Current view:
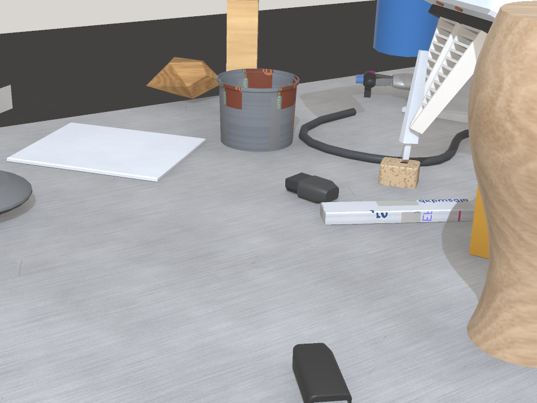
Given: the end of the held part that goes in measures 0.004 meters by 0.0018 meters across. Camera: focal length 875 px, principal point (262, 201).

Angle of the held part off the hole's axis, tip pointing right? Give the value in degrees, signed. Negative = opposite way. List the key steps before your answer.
Tip at (405, 159)
50 mm back along its center line: (419, 76)
If it were straight, that would be at (413, 77)
The difference has a component of 6.4 px right
At about 1.76 px/mm, that's 6.4 / 1.76 = 3.6 mm
Its top leans asin(3.6 / 50) = 4° that way, so its tip points left
Answer: -4

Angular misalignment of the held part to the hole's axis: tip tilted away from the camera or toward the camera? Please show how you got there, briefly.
If it were straight, the held part would be seen about 71° from end-on
It's seen about 77° from end-on
Its top leans 77 - 71 = 6° away from the camera, so its tip points toward the camera
Answer: Toward

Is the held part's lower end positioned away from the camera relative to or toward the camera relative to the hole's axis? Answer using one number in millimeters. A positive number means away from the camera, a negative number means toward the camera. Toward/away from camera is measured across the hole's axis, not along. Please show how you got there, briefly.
Tip at (405, 159), hole at (404, 162)
Gap along the axis ≈ 2.6 mm
Pushed straight in, it lands at (405, 163)
Its miss has a component of 0.9 px toward the camera
Scale that way ≈ 0.55 px/mm
Offset = 0.9 / 0.55 = 1.6 mm
Answer: -1.6

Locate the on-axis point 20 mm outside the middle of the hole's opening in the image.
(407, 130)

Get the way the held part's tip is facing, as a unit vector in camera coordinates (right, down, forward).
[-0.12, 0.95, 0.29]

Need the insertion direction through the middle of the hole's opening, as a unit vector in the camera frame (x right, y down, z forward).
[-0.03, 0.93, 0.38]
